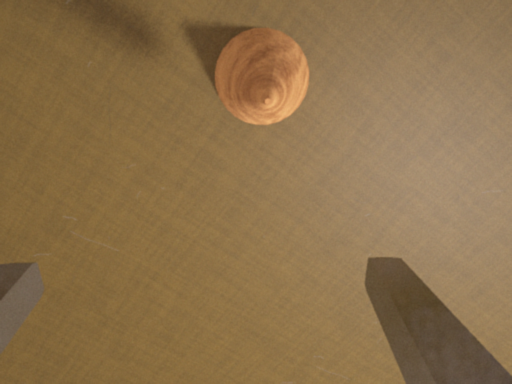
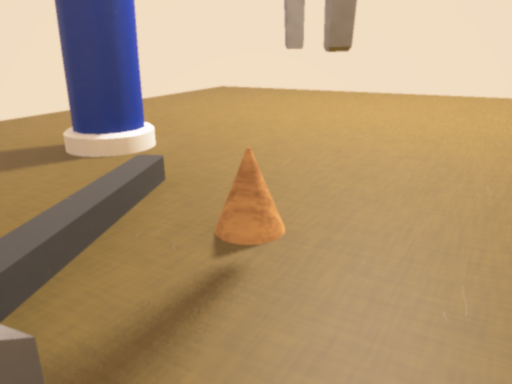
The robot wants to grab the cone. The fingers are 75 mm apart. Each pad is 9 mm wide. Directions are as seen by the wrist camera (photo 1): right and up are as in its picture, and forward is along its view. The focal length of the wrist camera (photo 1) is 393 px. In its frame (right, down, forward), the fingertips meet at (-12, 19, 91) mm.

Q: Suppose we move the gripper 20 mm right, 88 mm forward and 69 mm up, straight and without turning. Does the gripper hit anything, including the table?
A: Yes
